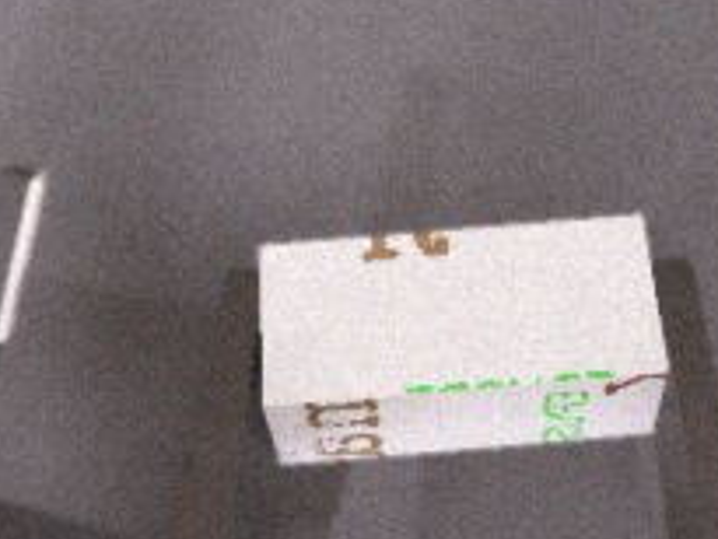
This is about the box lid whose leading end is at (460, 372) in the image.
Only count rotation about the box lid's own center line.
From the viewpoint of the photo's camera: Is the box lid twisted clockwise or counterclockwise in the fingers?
Counterclockwise
